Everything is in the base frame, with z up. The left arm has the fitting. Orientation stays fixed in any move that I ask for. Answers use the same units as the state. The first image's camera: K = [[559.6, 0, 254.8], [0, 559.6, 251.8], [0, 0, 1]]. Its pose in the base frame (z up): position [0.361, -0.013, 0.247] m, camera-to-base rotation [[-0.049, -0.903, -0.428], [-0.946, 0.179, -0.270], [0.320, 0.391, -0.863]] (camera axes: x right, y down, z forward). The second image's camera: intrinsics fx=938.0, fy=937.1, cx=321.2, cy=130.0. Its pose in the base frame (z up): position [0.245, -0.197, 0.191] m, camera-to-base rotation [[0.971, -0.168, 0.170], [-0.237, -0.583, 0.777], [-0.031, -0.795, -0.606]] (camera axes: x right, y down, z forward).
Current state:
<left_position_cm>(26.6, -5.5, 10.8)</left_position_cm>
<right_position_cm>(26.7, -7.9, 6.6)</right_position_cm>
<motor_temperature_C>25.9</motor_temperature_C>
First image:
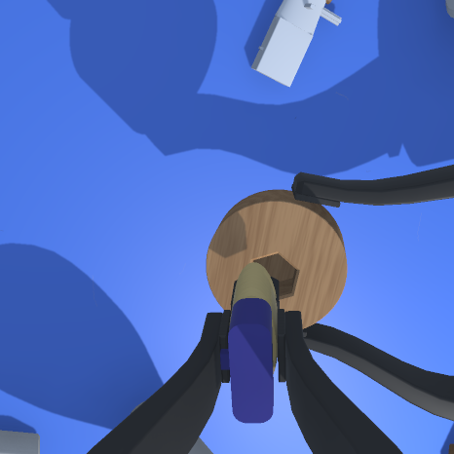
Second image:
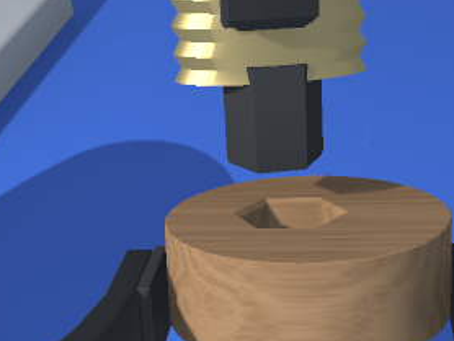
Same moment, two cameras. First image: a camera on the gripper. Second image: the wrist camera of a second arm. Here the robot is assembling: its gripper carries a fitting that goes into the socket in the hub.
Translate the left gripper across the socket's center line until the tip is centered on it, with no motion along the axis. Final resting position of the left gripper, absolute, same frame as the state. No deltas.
(26.8, -5.9, 11.0)
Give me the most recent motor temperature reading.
25.9 C
